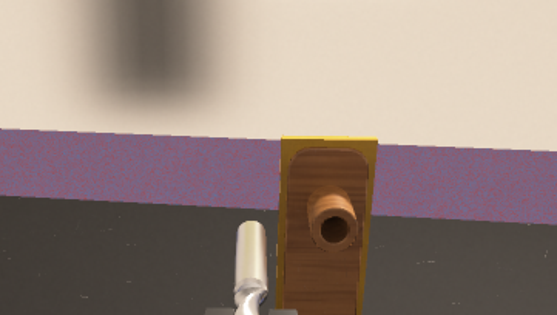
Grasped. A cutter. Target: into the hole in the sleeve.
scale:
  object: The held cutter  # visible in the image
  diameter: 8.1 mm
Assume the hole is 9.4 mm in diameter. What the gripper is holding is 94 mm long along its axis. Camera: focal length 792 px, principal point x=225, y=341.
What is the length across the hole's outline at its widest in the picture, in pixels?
28 px

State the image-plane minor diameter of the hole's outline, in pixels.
26 px

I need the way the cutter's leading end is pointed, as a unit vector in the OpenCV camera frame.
[0.03, -0.46, 0.89]

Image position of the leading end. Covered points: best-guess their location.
x=251, y=233

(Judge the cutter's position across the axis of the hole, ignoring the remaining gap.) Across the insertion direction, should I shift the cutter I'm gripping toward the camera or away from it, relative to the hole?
I should shift it away from the camera.

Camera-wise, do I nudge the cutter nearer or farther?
farther

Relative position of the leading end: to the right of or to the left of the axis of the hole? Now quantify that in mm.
Left, 25.5 mm

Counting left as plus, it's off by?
25.5 mm

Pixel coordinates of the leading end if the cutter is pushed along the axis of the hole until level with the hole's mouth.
x=252, y=186

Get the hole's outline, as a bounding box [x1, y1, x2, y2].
[320, 217, 348, 243]

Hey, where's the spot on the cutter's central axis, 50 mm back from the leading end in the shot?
x=250, y=309

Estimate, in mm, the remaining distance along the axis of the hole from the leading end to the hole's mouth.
44.1 mm

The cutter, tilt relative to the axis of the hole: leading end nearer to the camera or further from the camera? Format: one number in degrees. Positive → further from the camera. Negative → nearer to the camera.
0

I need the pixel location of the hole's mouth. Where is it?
x=334, y=230

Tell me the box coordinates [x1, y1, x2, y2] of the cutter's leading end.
[239, 222, 262, 244]

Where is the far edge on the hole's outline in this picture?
x=335, y=243

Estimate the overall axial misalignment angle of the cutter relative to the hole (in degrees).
1°
